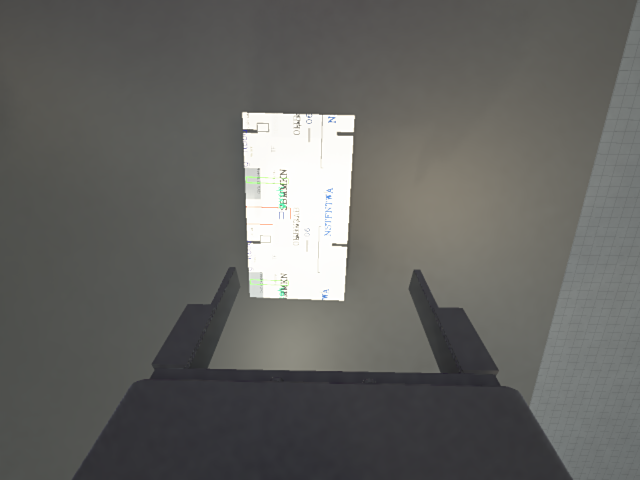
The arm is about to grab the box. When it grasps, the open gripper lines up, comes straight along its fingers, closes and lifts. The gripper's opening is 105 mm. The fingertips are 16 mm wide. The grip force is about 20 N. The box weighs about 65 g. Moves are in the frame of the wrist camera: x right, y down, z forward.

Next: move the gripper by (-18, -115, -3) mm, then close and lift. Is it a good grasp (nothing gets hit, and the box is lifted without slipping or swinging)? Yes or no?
No

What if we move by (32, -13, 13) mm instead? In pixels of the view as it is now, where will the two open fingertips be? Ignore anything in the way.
(293, 254) and (452, 256)

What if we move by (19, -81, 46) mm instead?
(281, 166) and (413, 166)
